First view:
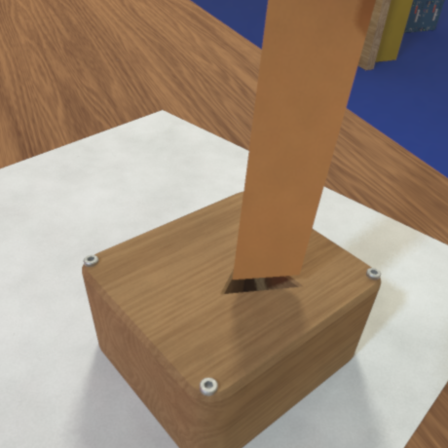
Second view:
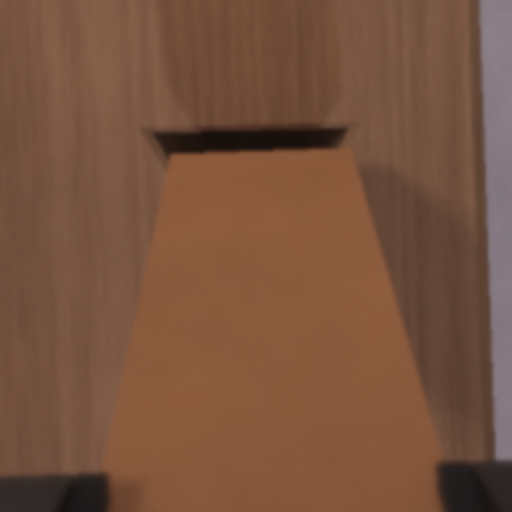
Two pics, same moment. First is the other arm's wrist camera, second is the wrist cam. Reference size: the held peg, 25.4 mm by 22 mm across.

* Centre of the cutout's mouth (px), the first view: [256, 273]
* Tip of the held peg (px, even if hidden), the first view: [261, 265]
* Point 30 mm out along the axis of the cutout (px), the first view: [264, 209]
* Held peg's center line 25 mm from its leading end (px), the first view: [271, 212]
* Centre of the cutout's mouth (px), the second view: [251, 189]
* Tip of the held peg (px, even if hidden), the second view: [262, 201]
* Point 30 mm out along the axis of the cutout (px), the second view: [237, 256]
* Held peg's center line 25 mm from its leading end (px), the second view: [264, 259]
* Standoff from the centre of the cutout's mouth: 5.7 mm
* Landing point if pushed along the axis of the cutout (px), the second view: [264, 189]
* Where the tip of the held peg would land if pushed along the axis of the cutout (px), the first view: [260, 276]

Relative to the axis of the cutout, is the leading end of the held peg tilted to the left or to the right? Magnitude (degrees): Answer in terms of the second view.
3° left

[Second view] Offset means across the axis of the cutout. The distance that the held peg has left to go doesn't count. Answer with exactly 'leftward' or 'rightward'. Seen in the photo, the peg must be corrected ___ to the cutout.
leftward

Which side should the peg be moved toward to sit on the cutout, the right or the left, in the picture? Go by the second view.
left

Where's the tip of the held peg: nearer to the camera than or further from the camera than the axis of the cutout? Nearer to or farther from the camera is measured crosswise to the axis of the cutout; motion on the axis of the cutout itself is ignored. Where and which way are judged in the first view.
Nearer

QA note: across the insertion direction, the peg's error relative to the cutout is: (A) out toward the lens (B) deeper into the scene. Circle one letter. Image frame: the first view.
A
